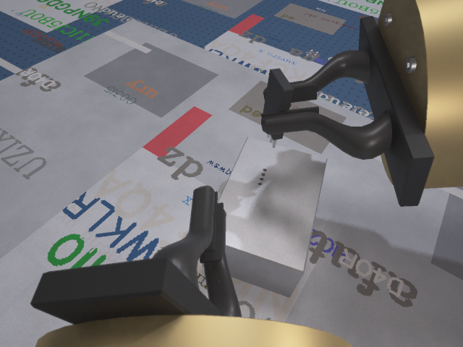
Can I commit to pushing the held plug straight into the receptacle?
Not yet. Twist the held plug 36° clockwise, as seen from its back end. Then slide it straight in.
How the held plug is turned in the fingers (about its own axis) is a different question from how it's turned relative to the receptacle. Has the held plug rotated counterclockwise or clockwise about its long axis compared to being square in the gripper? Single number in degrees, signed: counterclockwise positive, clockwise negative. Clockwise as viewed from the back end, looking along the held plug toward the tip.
23
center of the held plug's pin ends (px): [269, 139]
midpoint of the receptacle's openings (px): [262, 176]
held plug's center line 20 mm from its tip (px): [276, 106]
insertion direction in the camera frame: [-0.06, 0.63, 0.77]
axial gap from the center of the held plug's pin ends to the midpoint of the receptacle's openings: 28.7 mm
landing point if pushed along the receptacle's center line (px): [262, 176]
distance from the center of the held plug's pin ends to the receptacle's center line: 0.1 mm
